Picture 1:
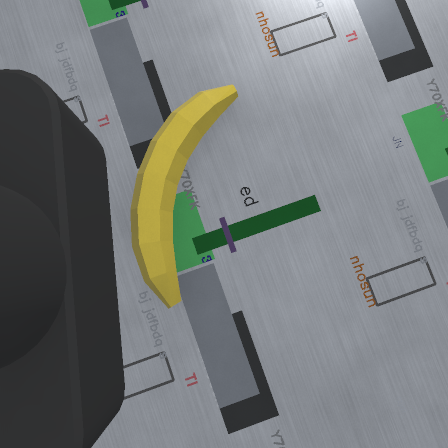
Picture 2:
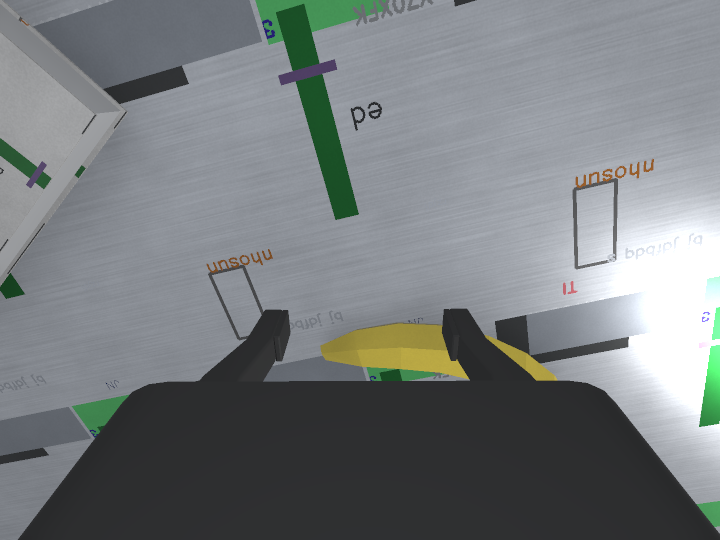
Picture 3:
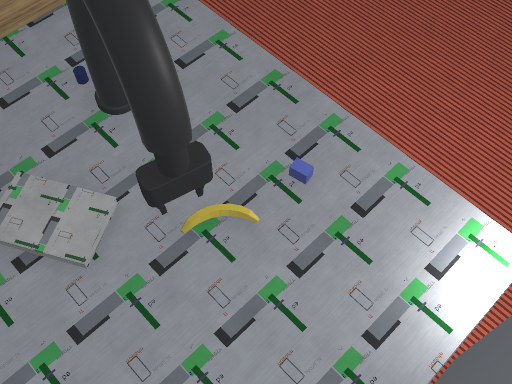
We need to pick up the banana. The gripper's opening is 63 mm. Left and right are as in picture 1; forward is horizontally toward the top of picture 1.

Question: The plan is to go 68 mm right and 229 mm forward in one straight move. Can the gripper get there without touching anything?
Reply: Yes
